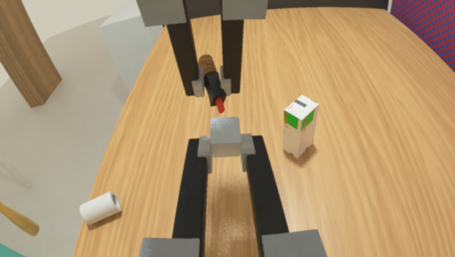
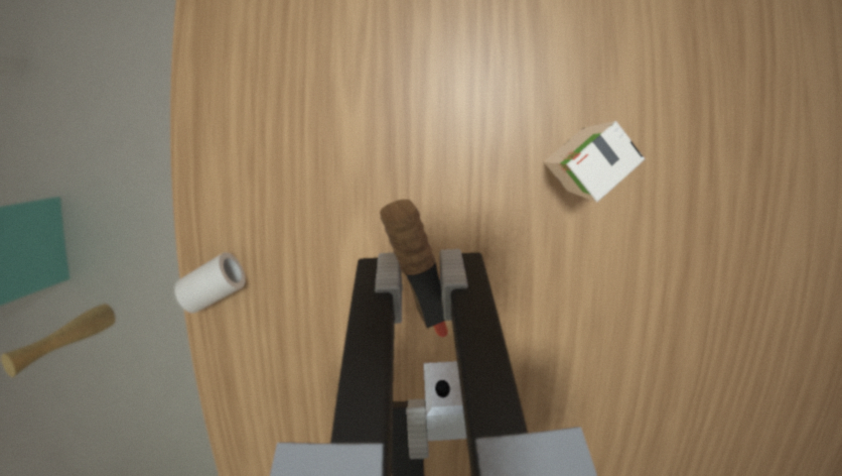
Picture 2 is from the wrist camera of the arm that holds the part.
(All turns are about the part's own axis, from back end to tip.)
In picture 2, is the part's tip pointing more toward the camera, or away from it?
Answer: Away
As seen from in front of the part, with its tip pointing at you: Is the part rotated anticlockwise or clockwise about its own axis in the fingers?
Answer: Clockwise
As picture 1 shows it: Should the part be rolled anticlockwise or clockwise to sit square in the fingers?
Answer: Anticlockwise
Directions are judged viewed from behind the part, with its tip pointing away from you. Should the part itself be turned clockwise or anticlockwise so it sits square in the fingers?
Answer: Clockwise
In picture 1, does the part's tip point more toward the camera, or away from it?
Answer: Toward
